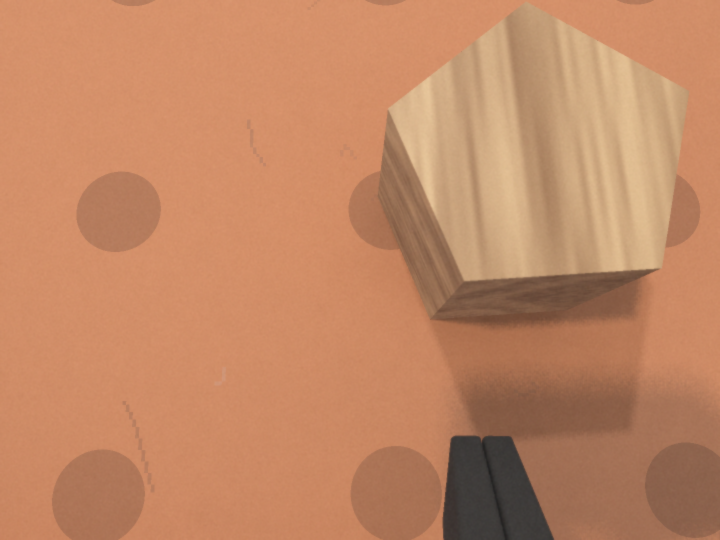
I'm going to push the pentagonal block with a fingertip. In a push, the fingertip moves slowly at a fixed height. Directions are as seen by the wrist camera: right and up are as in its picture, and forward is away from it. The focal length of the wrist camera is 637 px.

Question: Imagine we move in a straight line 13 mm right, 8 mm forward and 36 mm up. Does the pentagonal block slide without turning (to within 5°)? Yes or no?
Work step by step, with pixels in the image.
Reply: The push goes from (476, 482) to (541, 270).
In the image, it goes mostly up.
The center of mass is at (512, 191). Projected to the push's height, it's at (508, 196).
The push's line passes right of the center of mass.
Pushing up, right of the center of mass, turns it counterclockwise.
Answer: No
